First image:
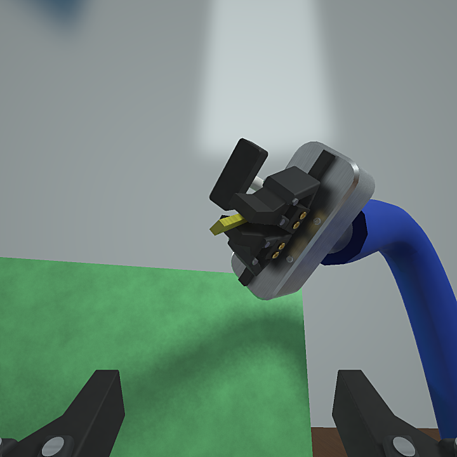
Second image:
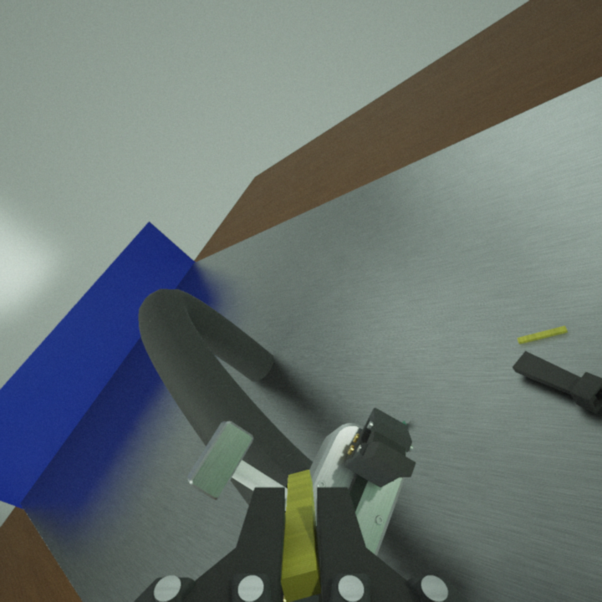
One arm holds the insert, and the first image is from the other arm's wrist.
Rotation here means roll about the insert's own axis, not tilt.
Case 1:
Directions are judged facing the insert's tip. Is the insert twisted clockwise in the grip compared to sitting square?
Yes

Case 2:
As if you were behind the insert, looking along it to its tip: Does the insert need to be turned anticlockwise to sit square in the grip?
No
